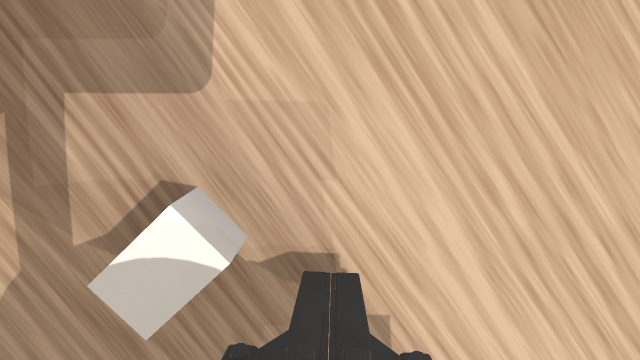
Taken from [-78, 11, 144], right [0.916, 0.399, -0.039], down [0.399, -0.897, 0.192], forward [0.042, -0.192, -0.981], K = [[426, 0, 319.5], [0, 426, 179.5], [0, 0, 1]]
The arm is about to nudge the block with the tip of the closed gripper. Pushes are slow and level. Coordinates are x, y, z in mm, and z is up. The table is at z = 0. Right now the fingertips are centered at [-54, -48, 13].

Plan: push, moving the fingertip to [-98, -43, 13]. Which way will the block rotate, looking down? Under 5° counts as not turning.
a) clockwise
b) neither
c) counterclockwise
c
